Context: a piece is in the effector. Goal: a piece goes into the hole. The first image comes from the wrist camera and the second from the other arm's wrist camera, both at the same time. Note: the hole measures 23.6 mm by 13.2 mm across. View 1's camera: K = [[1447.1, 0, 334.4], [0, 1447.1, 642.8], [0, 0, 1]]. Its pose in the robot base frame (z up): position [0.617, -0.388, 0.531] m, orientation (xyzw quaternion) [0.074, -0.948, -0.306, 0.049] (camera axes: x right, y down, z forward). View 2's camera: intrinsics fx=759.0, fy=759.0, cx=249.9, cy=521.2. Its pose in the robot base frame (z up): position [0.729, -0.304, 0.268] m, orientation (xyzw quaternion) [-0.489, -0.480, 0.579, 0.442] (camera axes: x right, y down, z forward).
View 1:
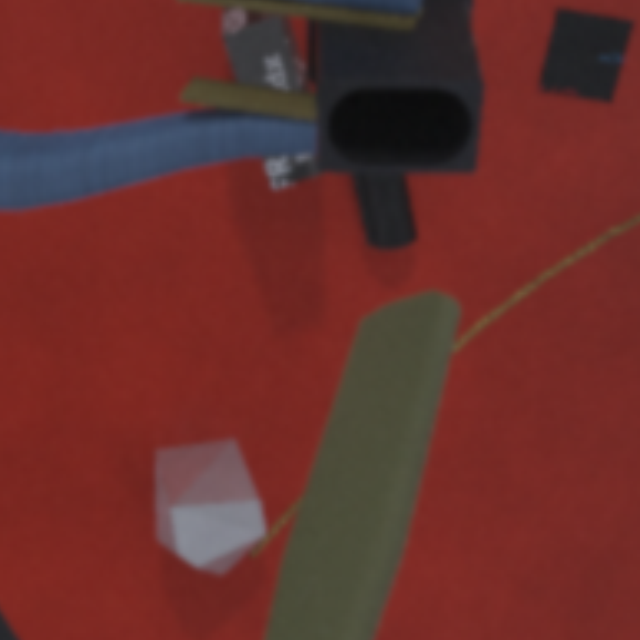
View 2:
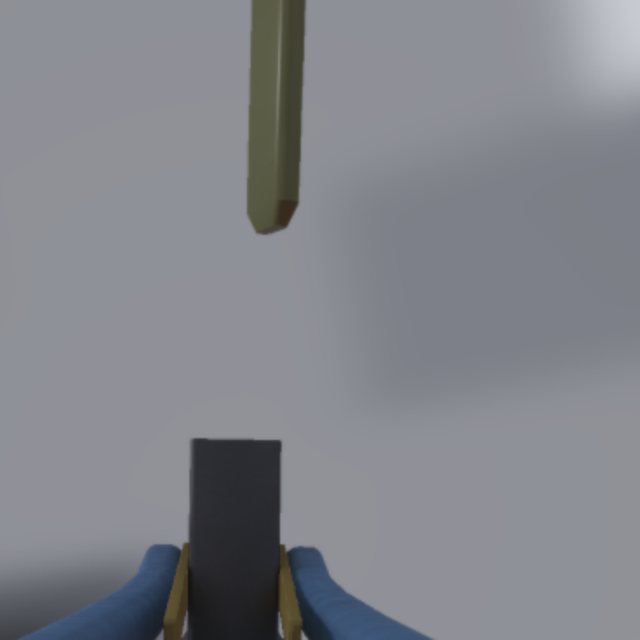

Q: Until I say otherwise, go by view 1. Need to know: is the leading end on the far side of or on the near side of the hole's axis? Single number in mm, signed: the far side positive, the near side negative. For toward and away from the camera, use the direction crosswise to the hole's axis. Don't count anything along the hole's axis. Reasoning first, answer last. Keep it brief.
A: View 1: leading end at (413, 305), hole at (399, 127)
View 2: leading end at (271, 230), hole at (235, 449)
Let g be the gap along the axis, d the offset away from view 1's camera, and s the offset to the right in view 1
s ≈ -1.0 mm
In view 1 it looks 24.4 mm out along the axis: 0.43 g + 0.9 d = 24.4
In view 2 it looks 43.2 mm out along the axis: 0.99 g - 0.02 d - 0.13 s = 43.2
Solving: g = 43.6 mm, d = 6.3 mm
Answer: 6.3

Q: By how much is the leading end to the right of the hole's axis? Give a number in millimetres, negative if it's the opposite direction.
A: -1.0

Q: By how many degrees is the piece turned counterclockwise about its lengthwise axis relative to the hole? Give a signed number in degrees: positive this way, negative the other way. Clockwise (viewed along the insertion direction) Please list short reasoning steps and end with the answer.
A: Across its leading end, its midline runs from (383, 314) to (443, 296)
Matched to the hole, that would run from (381, 301) to (445, 309)
So it's rolled about 26° counterclockwise
Answer: 26

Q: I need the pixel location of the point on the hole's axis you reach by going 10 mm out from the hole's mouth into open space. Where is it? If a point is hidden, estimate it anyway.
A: (402, 156)

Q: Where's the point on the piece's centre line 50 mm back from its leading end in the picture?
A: (350, 526)

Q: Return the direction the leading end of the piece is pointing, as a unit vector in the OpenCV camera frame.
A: [0.19, -0.70, 0.69]

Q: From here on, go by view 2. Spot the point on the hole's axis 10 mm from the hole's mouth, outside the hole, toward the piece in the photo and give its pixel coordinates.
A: (236, 398)

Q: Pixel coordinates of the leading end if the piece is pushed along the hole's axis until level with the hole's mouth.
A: (267, 450)

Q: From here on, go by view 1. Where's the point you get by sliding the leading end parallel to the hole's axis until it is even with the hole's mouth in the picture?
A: (397, 163)
